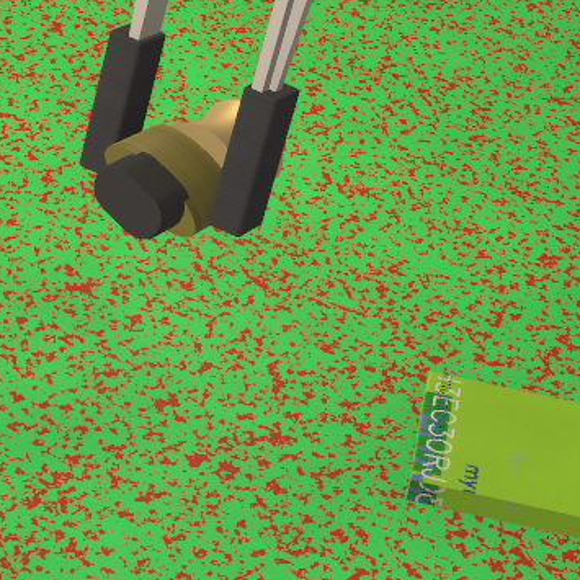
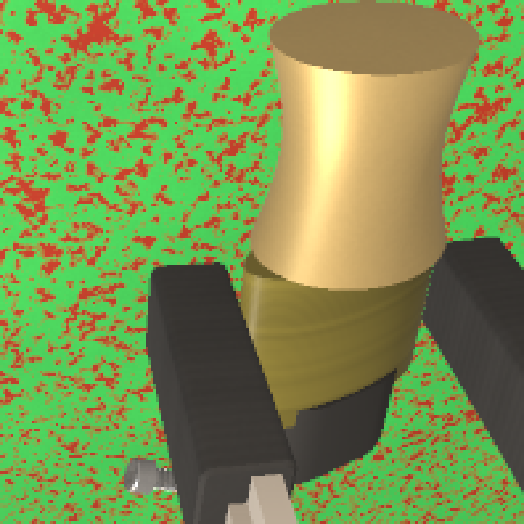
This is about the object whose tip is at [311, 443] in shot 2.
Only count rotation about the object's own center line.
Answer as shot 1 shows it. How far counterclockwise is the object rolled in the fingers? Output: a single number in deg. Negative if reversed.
-22
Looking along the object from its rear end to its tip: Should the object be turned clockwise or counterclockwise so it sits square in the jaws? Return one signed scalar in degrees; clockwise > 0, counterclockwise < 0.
22
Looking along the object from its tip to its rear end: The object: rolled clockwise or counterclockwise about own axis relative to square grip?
clockwise
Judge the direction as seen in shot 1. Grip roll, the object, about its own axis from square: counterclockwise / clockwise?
clockwise
